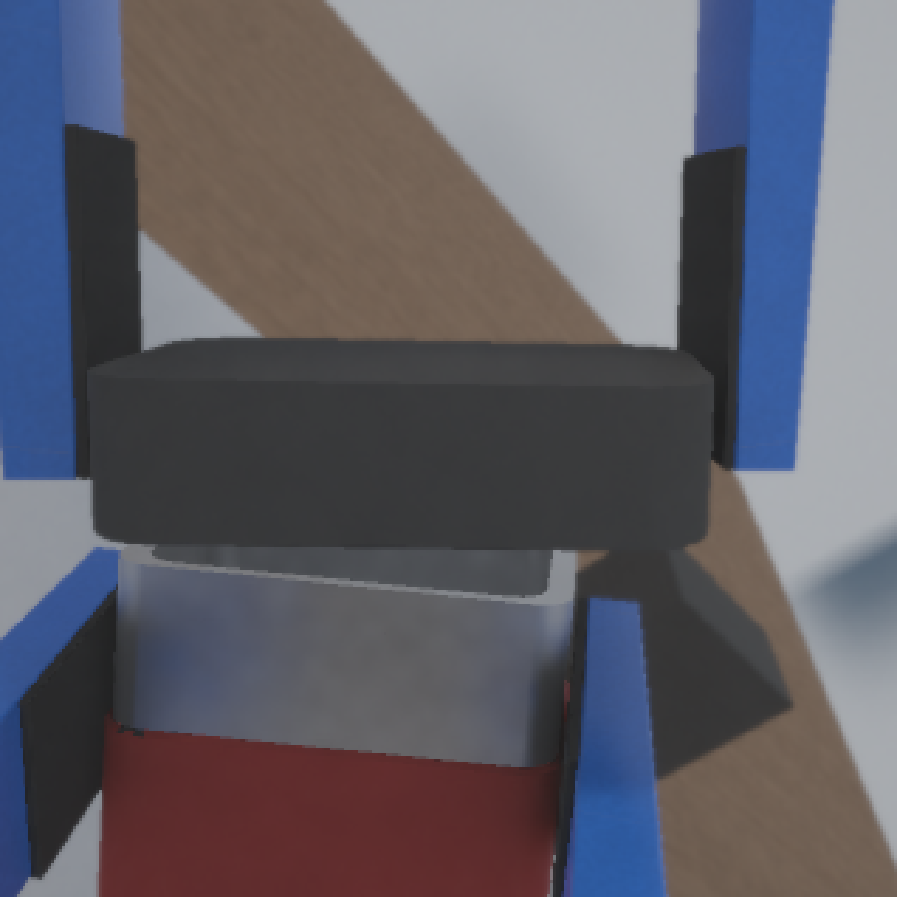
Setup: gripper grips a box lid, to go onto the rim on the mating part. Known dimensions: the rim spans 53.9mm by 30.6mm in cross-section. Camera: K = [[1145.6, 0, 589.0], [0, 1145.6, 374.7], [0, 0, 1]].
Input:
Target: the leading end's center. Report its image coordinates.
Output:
[419, 501]

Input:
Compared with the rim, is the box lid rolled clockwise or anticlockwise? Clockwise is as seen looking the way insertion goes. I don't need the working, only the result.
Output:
Anticlockwise

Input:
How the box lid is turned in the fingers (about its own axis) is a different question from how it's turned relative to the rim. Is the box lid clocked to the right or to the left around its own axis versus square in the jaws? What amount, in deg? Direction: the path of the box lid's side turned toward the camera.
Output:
Left, 7°

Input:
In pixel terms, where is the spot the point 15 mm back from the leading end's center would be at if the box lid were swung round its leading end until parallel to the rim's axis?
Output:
[430, 363]

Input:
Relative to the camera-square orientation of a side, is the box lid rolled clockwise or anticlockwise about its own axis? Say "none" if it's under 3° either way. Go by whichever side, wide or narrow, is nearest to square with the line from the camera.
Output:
Clockwise

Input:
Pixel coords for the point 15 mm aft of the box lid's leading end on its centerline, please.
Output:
[419, 362]

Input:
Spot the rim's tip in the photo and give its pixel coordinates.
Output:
[366, 546]

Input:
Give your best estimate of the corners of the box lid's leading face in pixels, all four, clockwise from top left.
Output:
[66, 545], [192, 462], [677, 469], [718, 553]

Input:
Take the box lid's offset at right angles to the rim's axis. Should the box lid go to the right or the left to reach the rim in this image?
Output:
The left

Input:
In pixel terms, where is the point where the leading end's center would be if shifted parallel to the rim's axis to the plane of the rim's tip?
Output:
[409, 614]

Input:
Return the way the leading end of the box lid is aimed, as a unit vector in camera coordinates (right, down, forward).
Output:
[-0.02, 0.99, 0.13]

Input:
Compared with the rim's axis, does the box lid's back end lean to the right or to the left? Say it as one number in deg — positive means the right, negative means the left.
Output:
-4

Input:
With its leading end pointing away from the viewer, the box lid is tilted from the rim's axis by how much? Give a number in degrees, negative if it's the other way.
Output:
-1

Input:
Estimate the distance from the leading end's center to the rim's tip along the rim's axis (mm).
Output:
12.7 mm

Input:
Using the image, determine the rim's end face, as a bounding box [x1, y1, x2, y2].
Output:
[106, 495, 578, 608]

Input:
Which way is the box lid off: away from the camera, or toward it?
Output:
toward

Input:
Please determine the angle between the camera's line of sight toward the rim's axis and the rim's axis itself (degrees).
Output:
73°
